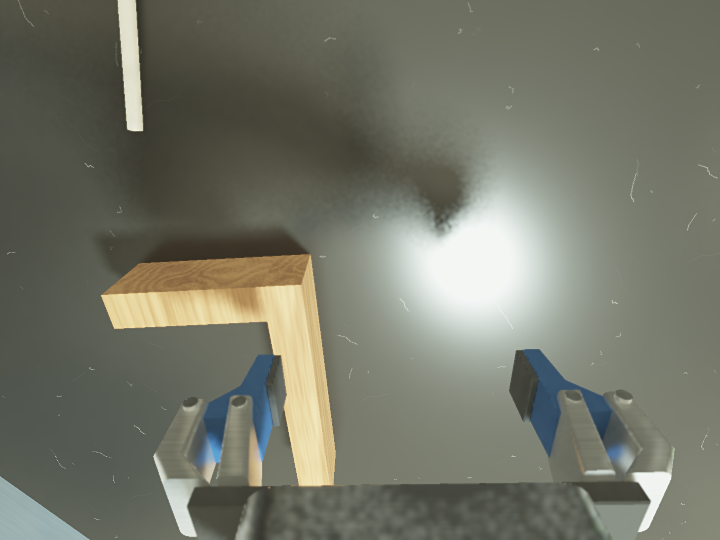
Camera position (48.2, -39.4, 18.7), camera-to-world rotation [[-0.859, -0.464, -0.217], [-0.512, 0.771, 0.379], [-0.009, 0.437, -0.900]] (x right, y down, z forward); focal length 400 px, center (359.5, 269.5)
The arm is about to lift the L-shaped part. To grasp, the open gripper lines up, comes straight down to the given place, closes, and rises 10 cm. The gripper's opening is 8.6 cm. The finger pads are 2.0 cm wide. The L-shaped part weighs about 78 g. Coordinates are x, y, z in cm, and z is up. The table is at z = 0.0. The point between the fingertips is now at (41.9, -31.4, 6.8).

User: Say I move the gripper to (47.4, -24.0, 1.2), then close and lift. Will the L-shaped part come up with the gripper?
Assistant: No

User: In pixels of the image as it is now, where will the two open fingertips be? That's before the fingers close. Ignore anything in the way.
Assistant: (153, 355) and (310, 352)

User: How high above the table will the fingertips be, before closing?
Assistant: 1.2 cm
